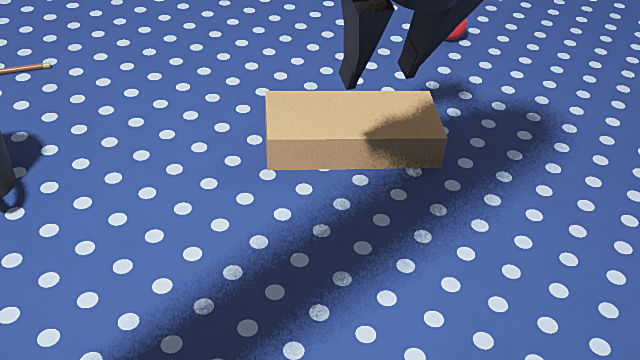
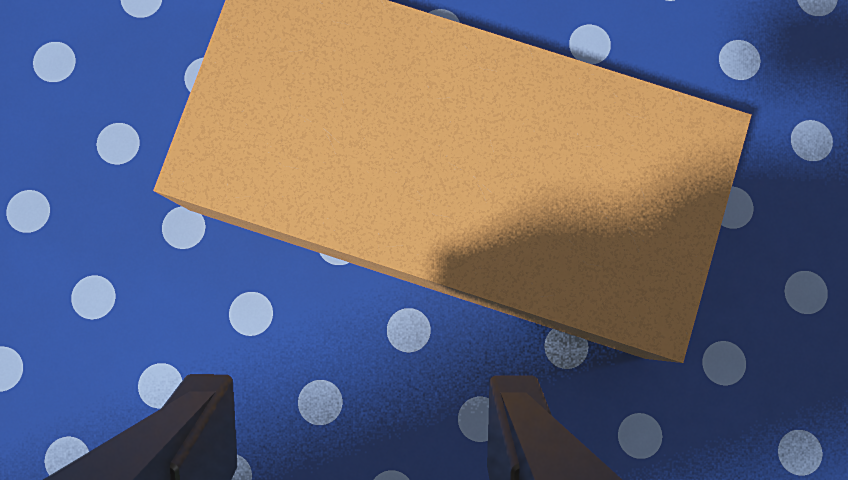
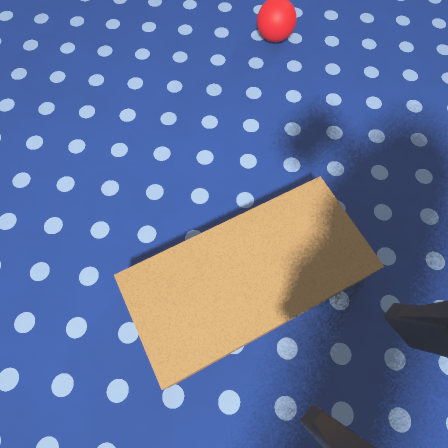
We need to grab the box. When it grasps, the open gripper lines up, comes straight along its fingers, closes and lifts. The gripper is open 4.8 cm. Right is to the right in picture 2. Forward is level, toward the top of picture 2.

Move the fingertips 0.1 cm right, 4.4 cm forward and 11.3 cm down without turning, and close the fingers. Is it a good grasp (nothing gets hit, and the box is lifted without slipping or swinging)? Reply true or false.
false

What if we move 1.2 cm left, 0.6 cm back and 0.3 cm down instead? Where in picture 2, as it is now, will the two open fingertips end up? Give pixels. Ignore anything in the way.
(175, 454) and (424, 455)

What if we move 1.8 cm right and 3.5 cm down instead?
(346, 404) and (548, 405)
